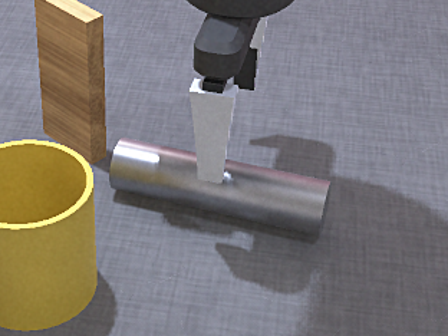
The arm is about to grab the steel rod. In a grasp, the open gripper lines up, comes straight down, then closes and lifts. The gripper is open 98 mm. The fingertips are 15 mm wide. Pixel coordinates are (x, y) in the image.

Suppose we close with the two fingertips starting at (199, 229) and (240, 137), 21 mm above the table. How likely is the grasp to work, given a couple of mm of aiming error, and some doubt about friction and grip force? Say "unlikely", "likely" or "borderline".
borderline
